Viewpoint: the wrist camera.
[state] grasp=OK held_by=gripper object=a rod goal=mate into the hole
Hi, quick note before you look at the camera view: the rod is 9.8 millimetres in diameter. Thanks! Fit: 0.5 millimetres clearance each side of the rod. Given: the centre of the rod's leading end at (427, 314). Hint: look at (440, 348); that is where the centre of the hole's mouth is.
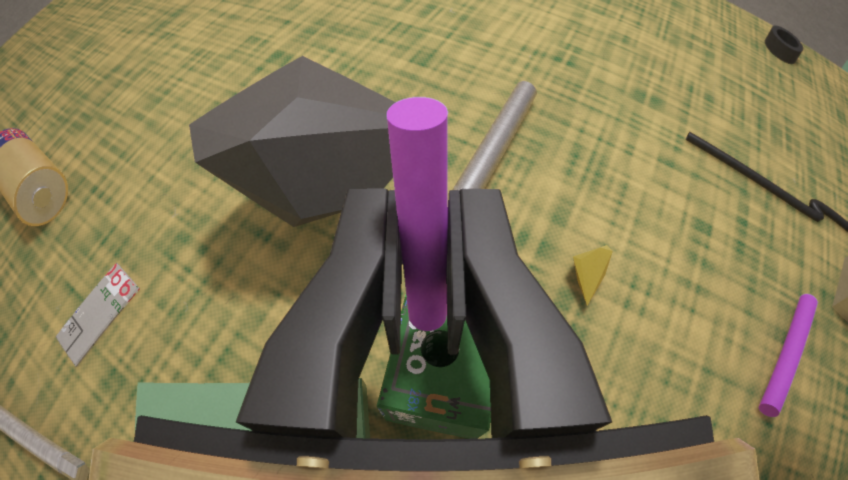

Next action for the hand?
Tilt the rod's top 3° to the right and 12° toward the viewer, pivoting on its bottom. Shift the rod 3.9 mm to the right and 5.2 mm toward the viewer. Then push it straight in.
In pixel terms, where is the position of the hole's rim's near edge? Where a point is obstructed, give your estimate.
(438, 367)
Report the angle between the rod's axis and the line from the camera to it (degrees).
32
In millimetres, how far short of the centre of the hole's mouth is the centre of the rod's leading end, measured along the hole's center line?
12.9 mm
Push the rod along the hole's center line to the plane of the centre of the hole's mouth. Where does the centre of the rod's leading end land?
(427, 330)
